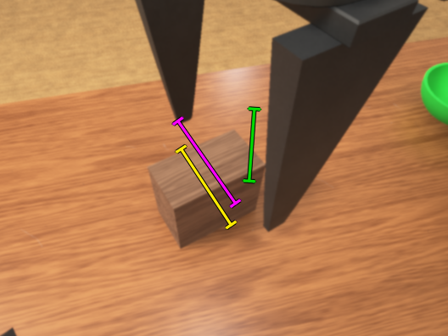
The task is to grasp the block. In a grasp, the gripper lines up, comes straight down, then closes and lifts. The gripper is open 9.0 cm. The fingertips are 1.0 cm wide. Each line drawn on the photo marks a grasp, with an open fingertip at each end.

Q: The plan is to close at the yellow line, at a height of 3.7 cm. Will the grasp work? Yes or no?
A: Yes
